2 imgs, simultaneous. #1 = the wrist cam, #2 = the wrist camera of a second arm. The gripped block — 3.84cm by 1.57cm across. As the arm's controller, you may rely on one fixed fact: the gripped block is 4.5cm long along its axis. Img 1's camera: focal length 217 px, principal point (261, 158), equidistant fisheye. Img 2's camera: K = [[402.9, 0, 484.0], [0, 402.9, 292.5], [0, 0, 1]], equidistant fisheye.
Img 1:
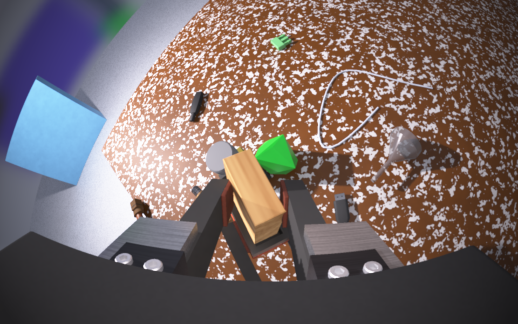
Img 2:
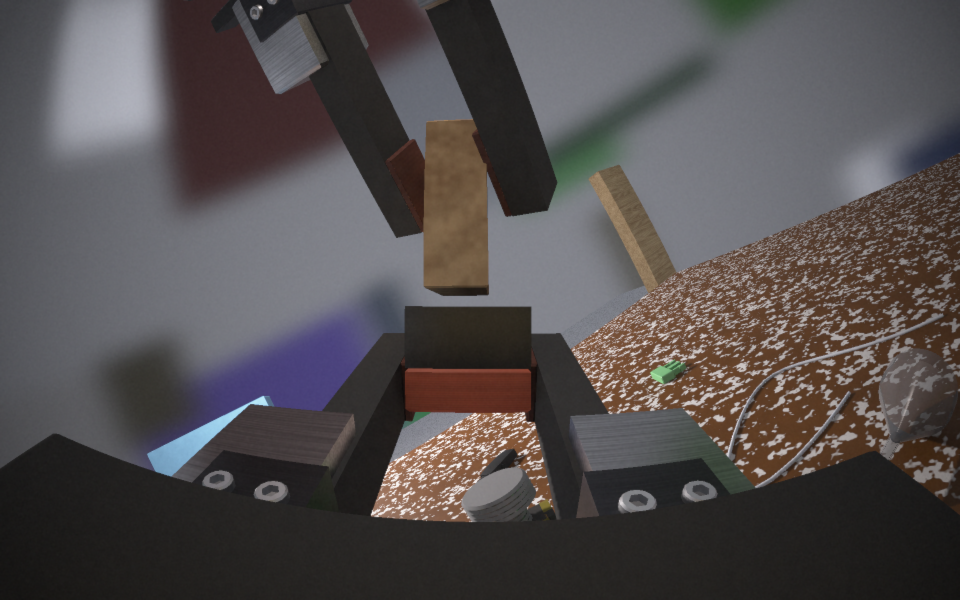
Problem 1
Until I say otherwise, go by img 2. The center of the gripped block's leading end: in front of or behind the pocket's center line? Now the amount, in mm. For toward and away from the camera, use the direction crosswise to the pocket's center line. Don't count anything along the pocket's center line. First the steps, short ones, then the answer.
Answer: Img 2: leading end at (461, 292), pocket at (471, 309)
Img 1: leading end at (252, 213), pocket at (255, 212)
Let g be the gap along the axis, d the offset away from img 2's camera, and s the offset to the right in img 2
s ≈ -2.9 mm
In img 2 it looks 4.9 mm out along the axis: 1.0 g - 0.03 d = 4.9
In img 1 it looks -0.9 mm out along the axis: 0.33 g + 0.8 d + 0.49 s = -0.9
Solving: g = 4.9 mm, d = -1.4 mm
=> in front, 1.4 mm
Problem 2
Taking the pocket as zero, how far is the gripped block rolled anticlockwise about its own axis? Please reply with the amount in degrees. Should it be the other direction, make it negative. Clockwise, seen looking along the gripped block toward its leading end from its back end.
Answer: -1
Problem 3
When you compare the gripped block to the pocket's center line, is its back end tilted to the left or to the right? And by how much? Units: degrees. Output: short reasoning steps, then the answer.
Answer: Leading end at (461, 292)
30 mm back along its center line: (460, 192)
If it were straight, that would be at (462, 192)
The difference has a component of 1.4 px to the left
At about 3.34 px/mm, that's 1.4 / 3.34 = 0.4 mm
Its back end leans asin(0.4 / 30) = 1° that way, so its leading end points to the right
=> left, 1°
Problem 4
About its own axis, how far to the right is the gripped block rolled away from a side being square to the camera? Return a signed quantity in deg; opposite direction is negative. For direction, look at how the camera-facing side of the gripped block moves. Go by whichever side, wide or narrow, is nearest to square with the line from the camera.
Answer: -4
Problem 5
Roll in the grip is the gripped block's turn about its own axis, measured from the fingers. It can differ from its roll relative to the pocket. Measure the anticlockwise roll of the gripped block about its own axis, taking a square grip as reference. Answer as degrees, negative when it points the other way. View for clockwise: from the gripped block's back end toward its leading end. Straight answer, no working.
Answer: 27
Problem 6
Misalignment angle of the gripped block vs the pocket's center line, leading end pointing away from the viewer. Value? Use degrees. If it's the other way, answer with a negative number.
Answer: 0
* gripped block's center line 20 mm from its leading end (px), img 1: (252, 202)
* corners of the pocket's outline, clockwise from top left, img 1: (229, 192), (255, 181), (284, 232), (256, 246)
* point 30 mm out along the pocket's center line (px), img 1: (256, 194)
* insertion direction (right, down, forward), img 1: [-0.04, 0.55, 0.83]
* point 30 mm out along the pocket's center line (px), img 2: (471, 209)
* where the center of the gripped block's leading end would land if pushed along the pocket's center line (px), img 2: (461, 309)
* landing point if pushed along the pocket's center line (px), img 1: (252, 215)
